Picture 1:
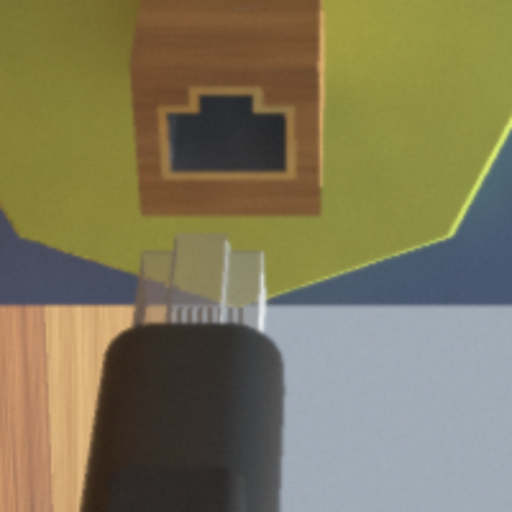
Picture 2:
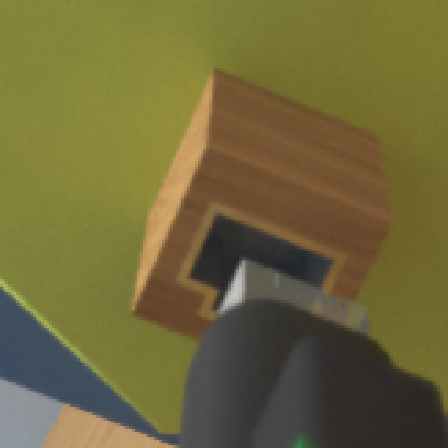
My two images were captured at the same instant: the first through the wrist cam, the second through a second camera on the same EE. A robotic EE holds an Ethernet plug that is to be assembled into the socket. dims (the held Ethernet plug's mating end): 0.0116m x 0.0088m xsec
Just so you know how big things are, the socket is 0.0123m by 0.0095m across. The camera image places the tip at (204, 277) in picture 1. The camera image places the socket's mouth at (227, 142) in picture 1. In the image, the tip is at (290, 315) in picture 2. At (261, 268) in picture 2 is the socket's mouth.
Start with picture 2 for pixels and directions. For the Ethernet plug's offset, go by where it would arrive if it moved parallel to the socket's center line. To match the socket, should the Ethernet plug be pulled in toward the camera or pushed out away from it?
Pushed out
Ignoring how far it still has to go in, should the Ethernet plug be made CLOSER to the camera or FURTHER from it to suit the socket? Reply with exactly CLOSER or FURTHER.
FURTHER
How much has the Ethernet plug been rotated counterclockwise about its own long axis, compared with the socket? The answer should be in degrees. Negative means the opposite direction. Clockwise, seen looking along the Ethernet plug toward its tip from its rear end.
0
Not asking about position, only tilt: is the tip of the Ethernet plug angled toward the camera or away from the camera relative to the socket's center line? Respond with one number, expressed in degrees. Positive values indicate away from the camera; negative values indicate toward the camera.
0
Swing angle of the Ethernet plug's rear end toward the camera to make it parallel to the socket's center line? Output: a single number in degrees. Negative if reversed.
0
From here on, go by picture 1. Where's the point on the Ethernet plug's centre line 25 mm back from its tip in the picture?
(187, 446)
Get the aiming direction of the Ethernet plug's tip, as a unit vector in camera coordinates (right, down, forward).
[0.01, -0.59, 0.81]
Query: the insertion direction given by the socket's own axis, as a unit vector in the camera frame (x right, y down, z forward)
[0.01, -0.59, 0.81]
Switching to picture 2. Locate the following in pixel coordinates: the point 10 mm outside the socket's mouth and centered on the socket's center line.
(260, 306)
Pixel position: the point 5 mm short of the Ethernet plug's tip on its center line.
(291, 336)
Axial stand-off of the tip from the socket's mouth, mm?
18.8 mm
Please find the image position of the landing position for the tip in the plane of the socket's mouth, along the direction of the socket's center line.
(289, 242)
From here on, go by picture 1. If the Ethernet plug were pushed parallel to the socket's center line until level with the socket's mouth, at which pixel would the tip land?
(215, 171)
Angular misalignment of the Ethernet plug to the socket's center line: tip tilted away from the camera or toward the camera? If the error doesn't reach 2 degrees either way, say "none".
none
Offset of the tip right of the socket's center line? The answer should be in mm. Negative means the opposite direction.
-1.0
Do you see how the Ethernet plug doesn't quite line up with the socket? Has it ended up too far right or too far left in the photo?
It's ended up too far left.
